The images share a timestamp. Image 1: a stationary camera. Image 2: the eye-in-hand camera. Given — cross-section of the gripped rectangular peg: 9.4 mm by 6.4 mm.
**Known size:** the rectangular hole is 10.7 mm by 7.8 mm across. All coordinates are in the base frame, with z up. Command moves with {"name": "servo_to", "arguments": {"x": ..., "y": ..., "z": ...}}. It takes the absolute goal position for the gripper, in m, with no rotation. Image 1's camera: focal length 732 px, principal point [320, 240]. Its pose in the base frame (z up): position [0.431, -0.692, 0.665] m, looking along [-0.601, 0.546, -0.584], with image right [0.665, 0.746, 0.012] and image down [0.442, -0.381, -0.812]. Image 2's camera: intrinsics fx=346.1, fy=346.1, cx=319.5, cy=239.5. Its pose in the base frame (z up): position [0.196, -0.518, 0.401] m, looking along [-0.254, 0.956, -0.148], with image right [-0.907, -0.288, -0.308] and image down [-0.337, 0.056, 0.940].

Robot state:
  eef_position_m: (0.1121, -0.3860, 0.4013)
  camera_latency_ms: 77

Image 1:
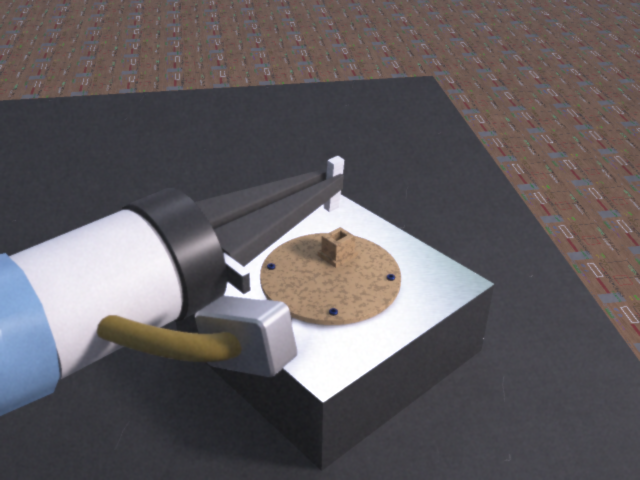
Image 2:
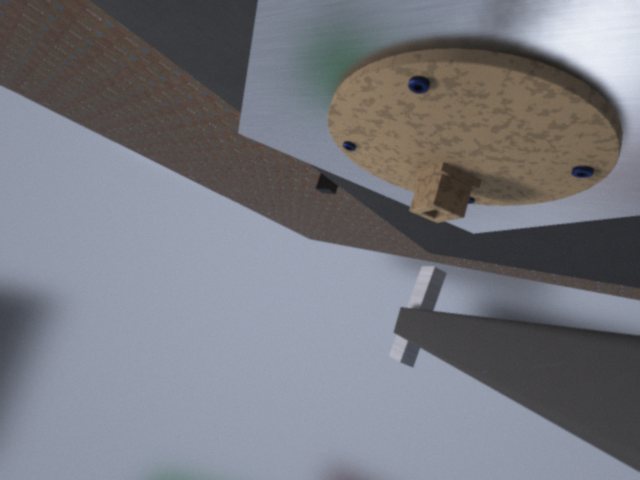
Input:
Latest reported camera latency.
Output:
77 ms

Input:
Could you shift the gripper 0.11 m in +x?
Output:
{"name": "servo_to", "arguments": {"x": 0.2221, "y": -0.3860, "z": 0.4013}}
